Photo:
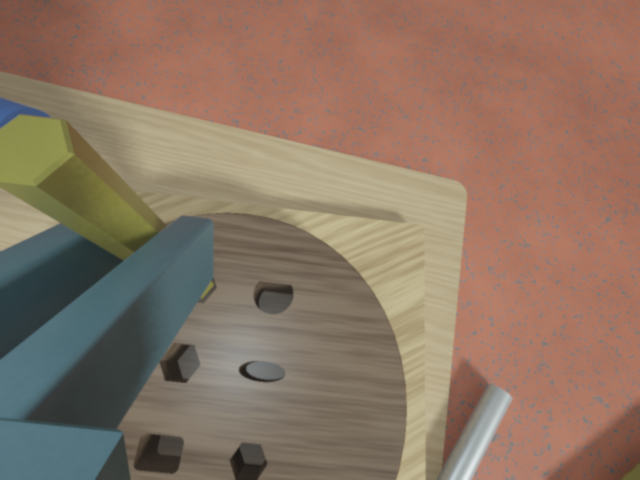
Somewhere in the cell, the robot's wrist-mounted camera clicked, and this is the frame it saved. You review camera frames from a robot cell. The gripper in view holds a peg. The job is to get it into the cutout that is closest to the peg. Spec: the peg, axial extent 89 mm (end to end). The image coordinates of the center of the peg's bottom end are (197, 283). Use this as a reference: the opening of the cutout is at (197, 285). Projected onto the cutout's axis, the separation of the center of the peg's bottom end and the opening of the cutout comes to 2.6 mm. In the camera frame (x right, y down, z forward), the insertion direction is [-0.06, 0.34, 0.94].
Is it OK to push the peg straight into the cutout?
Yes. It's lined up and straight, so slide it straight in.
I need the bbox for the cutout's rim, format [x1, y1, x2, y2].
[178, 268, 216, 303]
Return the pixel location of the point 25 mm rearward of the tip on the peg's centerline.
(175, 265)
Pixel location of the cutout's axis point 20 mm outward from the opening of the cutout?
(181, 273)
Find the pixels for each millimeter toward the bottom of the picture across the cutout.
2.5
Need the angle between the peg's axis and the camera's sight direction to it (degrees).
20
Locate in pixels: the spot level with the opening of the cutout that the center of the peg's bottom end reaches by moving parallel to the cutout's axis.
(199, 284)
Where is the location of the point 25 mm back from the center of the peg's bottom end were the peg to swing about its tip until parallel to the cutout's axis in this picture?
(176, 266)
